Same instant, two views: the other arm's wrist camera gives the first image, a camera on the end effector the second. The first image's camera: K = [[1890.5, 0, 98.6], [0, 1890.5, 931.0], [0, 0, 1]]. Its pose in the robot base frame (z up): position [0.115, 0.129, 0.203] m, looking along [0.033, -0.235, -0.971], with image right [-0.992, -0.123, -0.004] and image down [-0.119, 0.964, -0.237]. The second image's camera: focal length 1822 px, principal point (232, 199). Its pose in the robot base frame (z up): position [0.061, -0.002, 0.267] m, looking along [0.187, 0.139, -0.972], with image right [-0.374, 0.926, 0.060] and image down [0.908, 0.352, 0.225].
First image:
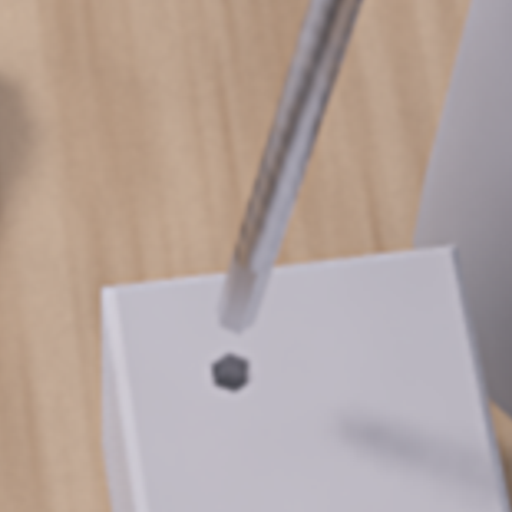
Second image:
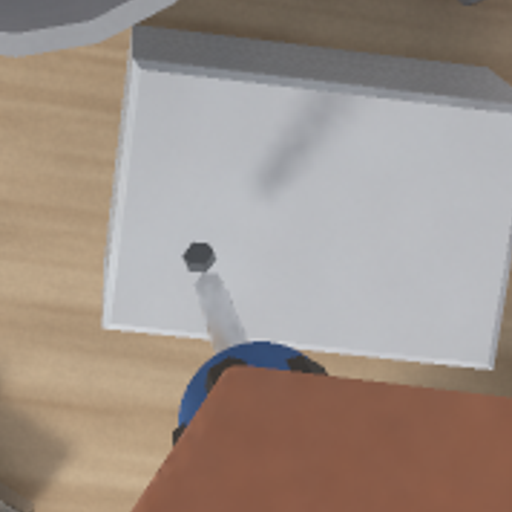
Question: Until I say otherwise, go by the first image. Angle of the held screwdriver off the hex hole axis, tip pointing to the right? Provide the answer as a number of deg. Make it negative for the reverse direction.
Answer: -6
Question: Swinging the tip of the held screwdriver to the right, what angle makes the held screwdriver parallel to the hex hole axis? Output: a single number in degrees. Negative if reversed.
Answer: 6
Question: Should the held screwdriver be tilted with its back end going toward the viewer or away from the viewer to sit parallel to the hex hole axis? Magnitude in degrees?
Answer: toward, 2 degrees
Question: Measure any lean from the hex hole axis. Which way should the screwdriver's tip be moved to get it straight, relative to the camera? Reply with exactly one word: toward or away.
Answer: away
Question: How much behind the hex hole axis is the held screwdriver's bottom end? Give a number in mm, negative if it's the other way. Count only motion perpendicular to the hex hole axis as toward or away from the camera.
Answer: -0.9
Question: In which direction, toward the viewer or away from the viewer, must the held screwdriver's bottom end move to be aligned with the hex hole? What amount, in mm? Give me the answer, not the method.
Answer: away, 0.9 mm
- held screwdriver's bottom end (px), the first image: (234, 317)
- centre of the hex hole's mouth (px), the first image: (231, 372)
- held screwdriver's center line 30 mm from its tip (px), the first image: (304, 99)
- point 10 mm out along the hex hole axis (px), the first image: (238, 316)
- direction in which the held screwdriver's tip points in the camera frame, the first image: [-0.11, 0.25, 0.96]
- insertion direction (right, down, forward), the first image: [0.00, 0.24, 0.97]
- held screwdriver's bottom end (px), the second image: (209, 285)
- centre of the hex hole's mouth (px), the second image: (199, 257)
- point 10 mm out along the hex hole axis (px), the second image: (202, 278)
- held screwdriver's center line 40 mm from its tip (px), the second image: (231, 346)
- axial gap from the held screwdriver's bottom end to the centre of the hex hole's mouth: 11.3 mm
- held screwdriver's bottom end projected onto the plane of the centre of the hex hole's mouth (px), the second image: (205, 262)
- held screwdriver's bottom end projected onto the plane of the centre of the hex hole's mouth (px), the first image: (227, 380)
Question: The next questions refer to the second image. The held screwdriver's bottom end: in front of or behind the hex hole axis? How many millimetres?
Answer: behind, 0.8 mm
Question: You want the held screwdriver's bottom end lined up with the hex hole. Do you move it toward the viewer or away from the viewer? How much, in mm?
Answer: toward, 0.8 mm
